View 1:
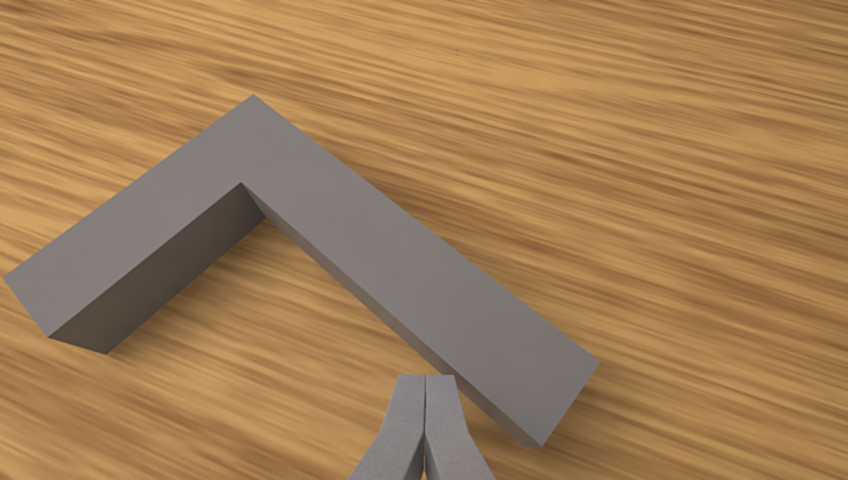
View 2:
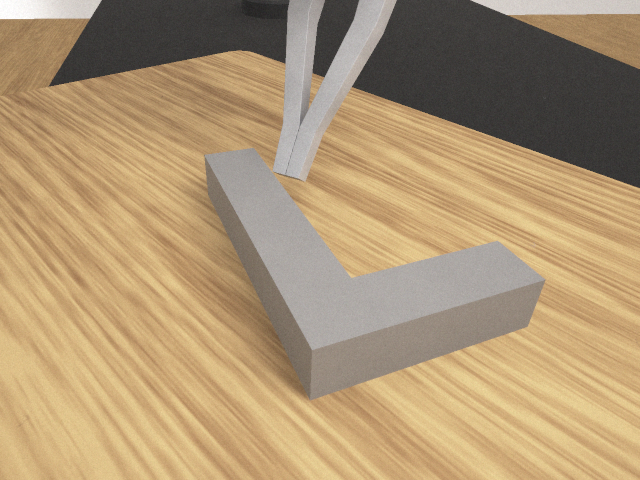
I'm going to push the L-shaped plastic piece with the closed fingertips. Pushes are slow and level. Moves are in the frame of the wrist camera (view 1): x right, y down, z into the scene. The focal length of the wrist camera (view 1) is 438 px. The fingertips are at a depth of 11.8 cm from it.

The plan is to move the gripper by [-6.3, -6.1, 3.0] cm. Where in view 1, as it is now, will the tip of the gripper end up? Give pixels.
[240, 181]

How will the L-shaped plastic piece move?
It slides along with almost no turn.

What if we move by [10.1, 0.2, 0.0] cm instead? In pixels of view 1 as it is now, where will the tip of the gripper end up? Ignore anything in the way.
[801, 398]

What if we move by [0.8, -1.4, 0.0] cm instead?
[454, 340]

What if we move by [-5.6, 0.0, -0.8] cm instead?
[202, 402]
